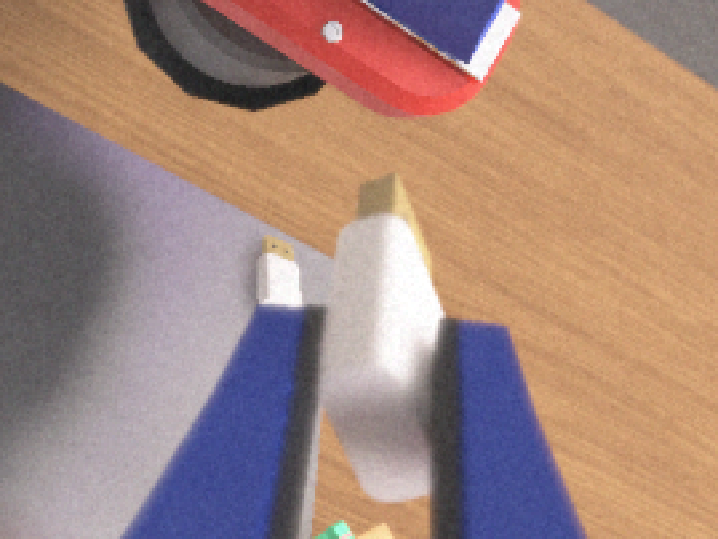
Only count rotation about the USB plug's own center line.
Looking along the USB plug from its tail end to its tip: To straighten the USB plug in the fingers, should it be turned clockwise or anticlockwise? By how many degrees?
clockwise, 24.1 deg

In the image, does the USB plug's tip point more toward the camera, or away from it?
away

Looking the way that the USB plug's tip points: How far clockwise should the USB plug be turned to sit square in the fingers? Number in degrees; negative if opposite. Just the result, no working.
24.1

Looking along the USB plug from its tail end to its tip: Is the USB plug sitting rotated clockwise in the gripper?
no

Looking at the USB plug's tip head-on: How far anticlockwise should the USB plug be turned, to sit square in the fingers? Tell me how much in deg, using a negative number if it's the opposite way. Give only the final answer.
24.1
